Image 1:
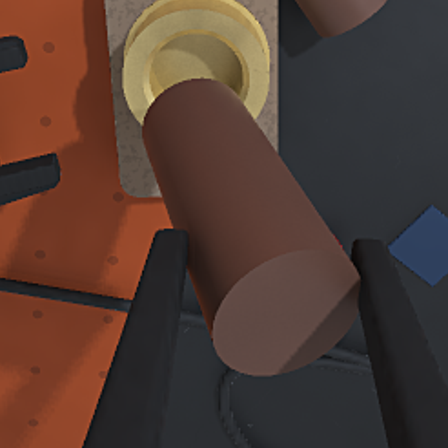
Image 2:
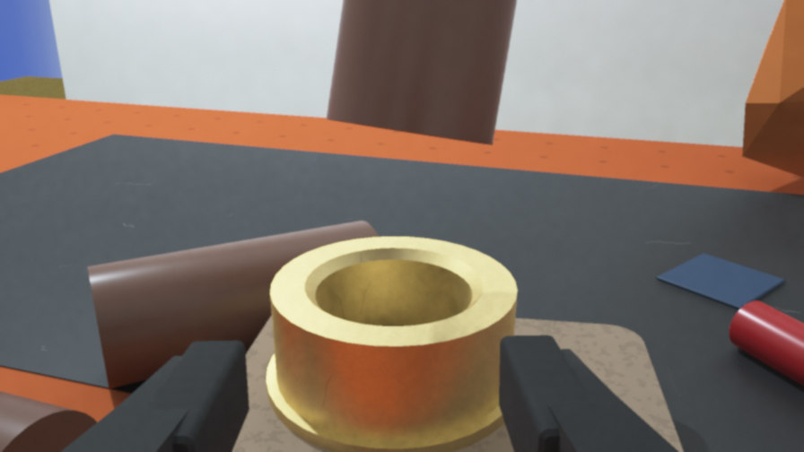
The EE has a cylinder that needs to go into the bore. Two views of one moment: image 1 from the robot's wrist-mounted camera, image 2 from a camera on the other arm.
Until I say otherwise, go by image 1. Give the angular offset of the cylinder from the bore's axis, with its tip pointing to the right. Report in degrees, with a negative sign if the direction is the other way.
-15
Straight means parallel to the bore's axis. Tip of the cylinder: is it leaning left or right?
Left.
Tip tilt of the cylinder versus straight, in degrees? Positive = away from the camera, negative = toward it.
-6°
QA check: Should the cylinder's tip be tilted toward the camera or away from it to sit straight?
The tip should be tilted 6° away from the camera.
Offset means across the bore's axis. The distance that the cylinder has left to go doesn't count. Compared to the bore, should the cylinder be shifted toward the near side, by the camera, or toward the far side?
Toward the near side, 3 mm.
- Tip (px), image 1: [194, 126]
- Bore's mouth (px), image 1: [196, 80]
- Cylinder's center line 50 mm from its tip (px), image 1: [250, 237]
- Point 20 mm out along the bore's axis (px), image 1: [195, 103]
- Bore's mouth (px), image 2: [394, 282]
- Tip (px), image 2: [409, 132]
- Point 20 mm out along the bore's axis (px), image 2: [394, 186]
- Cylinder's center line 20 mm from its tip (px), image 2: [426, 20]
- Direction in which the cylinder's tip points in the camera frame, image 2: [-0.15, 0.98, 0.12]
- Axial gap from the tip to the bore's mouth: 30 mm
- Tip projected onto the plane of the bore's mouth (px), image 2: [408, 283]
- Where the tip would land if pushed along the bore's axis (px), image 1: [196, 89]
